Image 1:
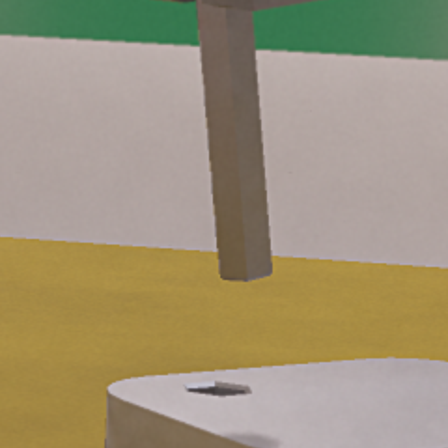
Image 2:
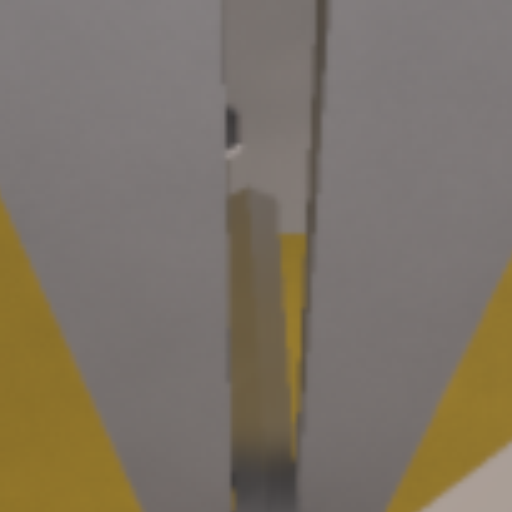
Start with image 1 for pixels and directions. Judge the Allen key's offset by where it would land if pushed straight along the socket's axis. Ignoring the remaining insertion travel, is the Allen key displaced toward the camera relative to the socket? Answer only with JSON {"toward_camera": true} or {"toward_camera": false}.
{"toward_camera": true}
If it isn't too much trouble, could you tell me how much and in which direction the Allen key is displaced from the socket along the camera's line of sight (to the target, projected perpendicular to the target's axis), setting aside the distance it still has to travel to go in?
3.5 mm toward the camera
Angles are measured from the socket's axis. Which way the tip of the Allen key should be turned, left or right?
It should be turned to the left.
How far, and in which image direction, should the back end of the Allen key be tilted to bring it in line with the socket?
7.6° to the right
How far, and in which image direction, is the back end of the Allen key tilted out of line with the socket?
7.6° to the left
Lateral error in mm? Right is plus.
2.7 mm
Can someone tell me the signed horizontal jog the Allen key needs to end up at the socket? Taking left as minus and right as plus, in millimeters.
-2.7 mm
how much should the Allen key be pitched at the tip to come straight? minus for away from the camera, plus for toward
+7.4°
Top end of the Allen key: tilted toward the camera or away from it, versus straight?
Toward
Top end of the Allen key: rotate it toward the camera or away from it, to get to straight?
Away
